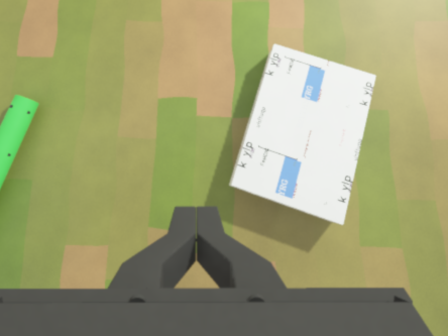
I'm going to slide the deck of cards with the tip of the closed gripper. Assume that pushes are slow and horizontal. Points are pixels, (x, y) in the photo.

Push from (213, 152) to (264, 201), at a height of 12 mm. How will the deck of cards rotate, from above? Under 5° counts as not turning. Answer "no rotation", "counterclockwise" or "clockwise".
counterclockwise
